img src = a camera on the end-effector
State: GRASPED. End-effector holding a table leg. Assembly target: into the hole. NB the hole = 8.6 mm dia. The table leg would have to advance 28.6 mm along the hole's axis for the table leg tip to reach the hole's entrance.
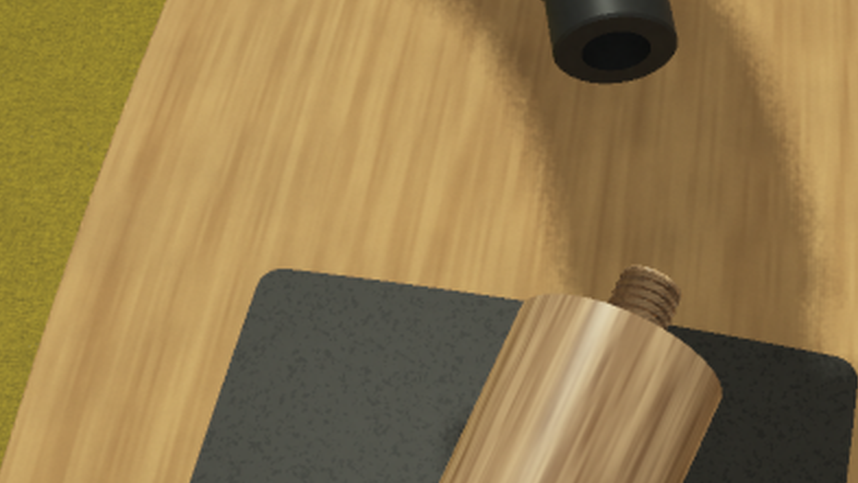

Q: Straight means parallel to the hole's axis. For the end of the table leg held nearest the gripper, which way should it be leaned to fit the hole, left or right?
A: right

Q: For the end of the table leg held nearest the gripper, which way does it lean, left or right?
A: left

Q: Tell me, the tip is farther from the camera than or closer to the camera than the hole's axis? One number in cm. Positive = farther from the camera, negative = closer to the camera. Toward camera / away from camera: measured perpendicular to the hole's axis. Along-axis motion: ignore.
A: 0.8

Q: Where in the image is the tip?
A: (652, 283)

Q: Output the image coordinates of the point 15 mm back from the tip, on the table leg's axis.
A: (604, 389)

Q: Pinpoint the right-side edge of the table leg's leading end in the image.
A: (682, 293)

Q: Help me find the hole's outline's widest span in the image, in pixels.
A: 70

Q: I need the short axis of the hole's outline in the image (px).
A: 38

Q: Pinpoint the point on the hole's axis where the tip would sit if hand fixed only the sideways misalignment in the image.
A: (650, 256)

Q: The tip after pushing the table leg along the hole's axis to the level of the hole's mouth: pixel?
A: (620, 84)
